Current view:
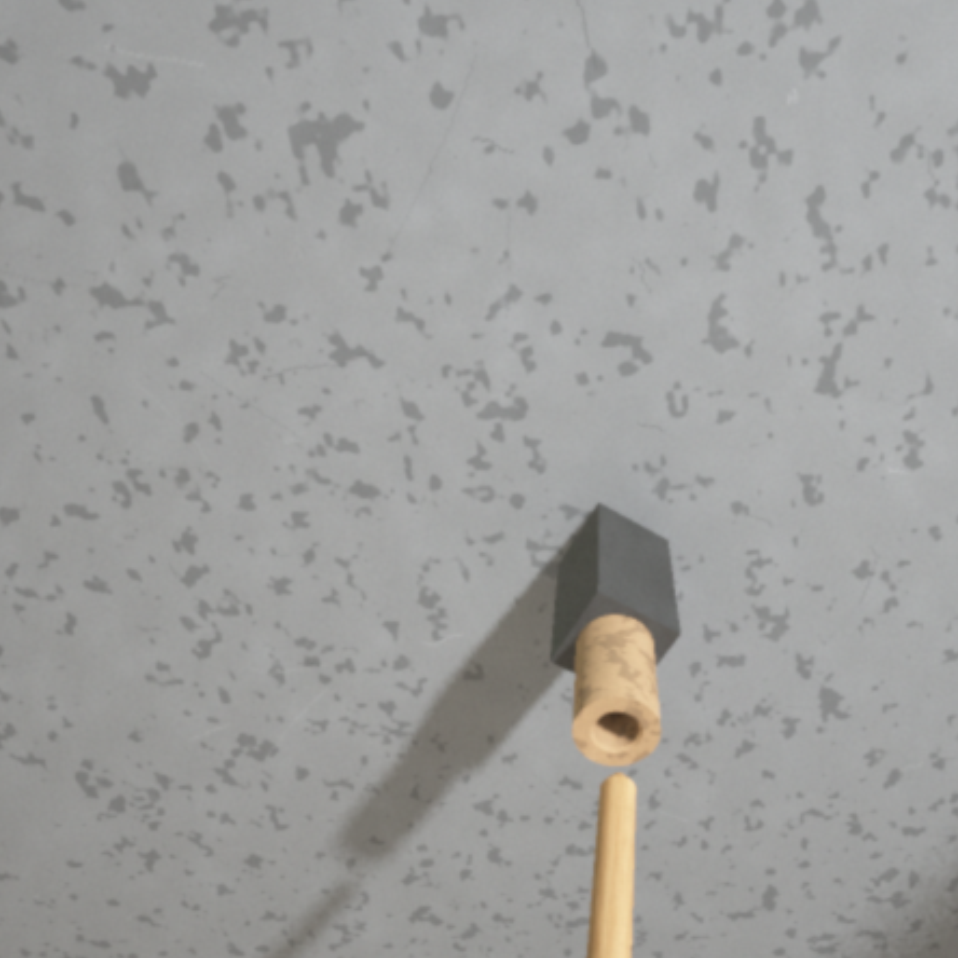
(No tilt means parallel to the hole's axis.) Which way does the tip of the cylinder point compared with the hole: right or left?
Right
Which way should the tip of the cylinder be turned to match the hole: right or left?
Left
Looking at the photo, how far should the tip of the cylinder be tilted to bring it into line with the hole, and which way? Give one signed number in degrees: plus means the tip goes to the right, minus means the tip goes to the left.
-3°
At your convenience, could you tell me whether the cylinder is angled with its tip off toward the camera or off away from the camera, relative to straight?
Away
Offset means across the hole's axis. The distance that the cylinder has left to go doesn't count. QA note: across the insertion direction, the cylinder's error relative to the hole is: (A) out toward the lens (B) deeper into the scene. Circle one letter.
B
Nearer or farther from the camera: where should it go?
nearer
